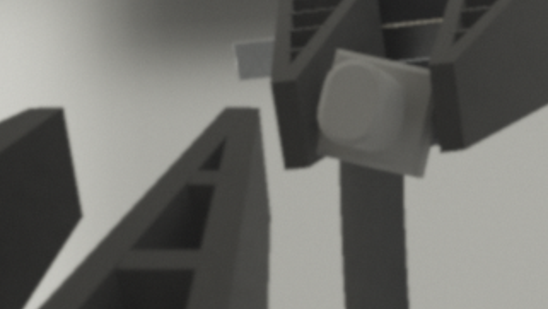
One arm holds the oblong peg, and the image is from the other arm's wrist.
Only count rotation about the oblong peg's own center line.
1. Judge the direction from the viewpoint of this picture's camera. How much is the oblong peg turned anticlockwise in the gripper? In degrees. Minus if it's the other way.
-19
